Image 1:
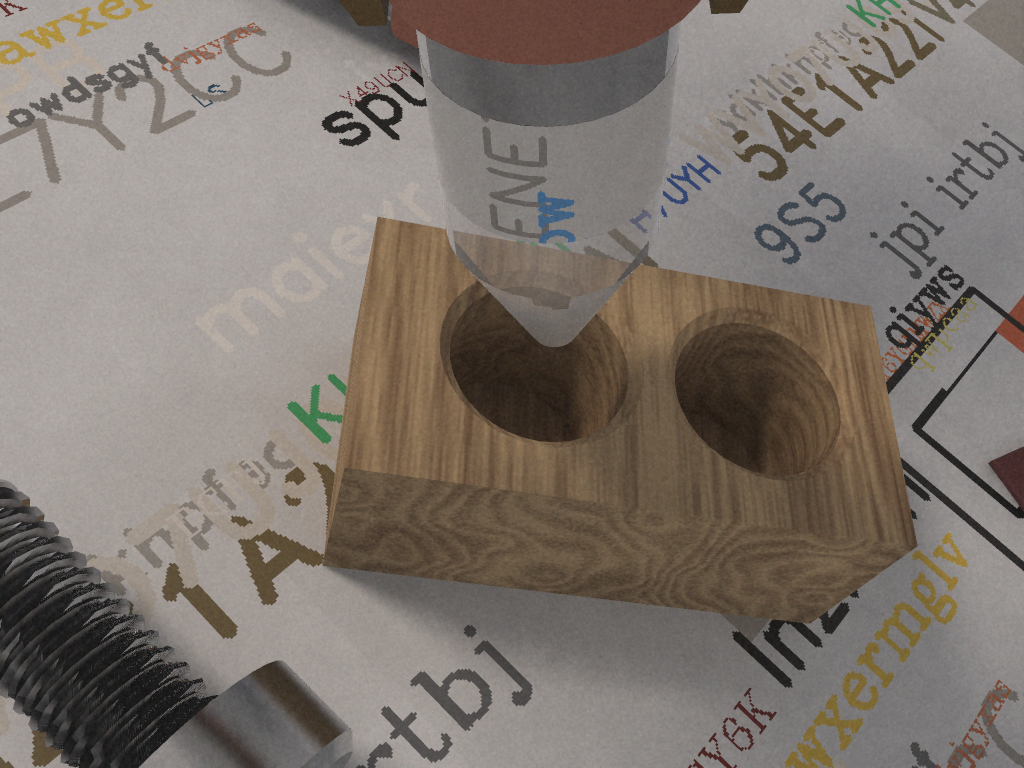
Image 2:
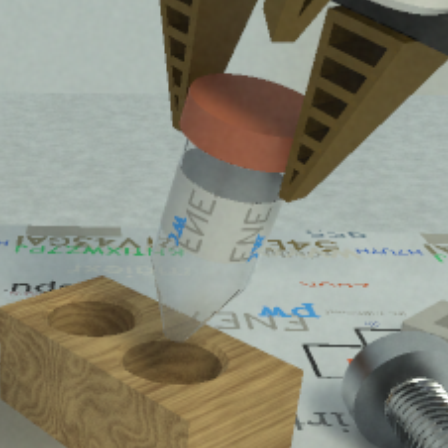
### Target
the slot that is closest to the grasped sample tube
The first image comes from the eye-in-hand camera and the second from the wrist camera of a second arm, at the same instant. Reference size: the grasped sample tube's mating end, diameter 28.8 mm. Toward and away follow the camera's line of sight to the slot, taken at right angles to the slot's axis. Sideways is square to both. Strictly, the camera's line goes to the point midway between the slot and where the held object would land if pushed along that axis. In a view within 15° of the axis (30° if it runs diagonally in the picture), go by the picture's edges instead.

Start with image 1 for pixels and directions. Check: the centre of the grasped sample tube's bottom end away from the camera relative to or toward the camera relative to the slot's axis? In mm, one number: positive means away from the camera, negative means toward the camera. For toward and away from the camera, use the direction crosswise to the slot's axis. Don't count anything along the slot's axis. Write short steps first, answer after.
Image 1: tip at (554, 328), slot at (543, 354)
Image 2: tip at (175, 334), slot at (172, 356)
Let g be the gap along the axis, d the offset away from image 1's camera, and s the offset to the right in image 1
s ≈ -0.2 mm
In image 1 it looks 4.4 mm out along the axis: 0.6 g + 0.8 d = 4.4
In image 2 it looks 6.8 mm out along the axis: 0.88 g - 0.21 d + 0.41 s = 6.8
Solving: g = 7.7 mm, d = -0.3 mm
Final answer: -0.3
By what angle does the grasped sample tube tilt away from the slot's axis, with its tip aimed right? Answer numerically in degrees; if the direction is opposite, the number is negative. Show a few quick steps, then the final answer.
Tip at (554, 328)
50 mm back along its center line: (549, 71)
If it were straight, that would be at (669, 83)
The difference has a component of 113.7 px left
At about 8.65 px/mm, that's 113.7 / 8.65 = 13.1 mm
Its tail end leans asin(13.1 / 50) = 15° that way, so its tip points right
Final answer: 15
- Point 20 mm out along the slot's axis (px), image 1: (579, 279)
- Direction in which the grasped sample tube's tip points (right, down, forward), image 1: [0.04, 0.54, 0.84]
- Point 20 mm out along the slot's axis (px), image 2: (177, 297)
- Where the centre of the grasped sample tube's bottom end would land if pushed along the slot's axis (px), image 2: (173, 357)
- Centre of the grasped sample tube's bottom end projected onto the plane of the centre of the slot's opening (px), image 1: (541, 355)
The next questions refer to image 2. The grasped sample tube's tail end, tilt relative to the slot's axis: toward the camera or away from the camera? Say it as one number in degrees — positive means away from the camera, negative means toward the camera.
-11
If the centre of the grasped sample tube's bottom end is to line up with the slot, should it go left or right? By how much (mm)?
Left, 0.5 mm
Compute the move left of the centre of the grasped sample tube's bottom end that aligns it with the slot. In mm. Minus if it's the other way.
0.5
